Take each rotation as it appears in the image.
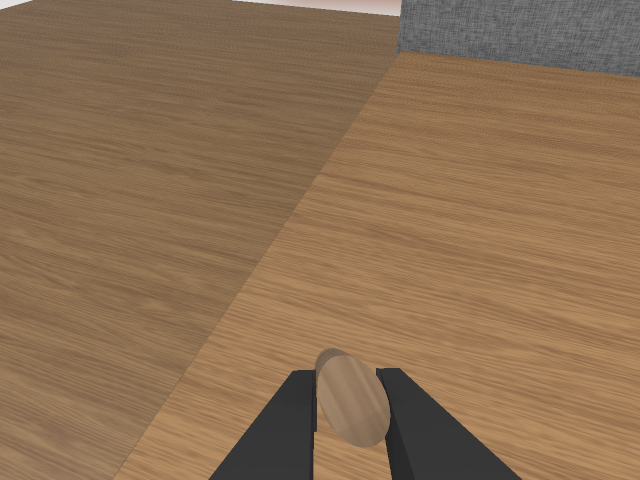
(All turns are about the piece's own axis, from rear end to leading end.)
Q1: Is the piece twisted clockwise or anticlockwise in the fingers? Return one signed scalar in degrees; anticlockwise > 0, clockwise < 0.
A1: 27.0
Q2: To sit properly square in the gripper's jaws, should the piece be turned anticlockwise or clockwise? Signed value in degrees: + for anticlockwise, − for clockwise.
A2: -27.0
